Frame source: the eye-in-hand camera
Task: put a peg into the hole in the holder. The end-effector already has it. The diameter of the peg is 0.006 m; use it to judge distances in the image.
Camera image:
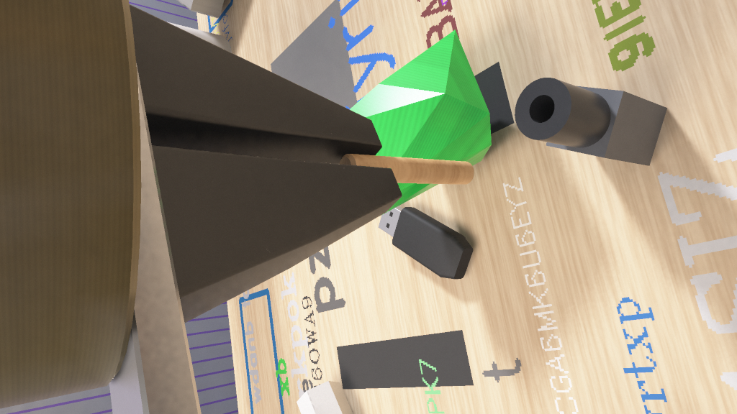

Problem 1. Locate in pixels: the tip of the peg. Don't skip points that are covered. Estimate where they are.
(466, 173)
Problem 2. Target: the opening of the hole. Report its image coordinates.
(541, 108)
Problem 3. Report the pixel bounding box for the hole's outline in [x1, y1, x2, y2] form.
[529, 94, 554, 122]
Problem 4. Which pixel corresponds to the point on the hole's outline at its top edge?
(544, 94)
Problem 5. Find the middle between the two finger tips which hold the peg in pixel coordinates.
(380, 165)
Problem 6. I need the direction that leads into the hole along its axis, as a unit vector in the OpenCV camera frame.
[0.76, 0.02, 0.65]
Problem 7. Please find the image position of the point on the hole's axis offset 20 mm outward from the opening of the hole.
(489, 94)
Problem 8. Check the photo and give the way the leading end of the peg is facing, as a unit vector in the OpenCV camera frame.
[0.77, -0.01, 0.63]
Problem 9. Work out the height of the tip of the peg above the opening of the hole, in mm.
0 mm
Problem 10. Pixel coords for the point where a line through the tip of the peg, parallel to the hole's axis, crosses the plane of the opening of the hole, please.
(467, 173)
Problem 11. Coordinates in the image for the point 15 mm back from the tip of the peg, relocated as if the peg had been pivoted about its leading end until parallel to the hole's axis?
(427, 169)
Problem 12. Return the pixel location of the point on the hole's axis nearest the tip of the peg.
(541, 108)
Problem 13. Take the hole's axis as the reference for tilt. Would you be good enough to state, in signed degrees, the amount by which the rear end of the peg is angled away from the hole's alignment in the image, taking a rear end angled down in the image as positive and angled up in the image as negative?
+2°
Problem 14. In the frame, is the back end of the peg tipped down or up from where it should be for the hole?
down
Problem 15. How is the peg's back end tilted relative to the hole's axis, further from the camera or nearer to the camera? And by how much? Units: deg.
Further, 1°
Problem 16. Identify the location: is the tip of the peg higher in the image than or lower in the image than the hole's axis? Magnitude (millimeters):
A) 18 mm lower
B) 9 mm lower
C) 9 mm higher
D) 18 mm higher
A
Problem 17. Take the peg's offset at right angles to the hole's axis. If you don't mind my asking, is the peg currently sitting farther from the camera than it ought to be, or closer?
farther
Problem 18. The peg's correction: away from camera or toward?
Toward the camera.
